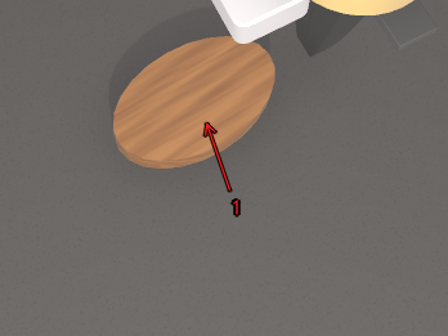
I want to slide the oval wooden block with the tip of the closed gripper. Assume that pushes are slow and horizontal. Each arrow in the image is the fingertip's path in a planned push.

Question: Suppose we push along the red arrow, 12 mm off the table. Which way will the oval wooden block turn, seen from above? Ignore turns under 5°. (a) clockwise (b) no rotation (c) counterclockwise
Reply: b
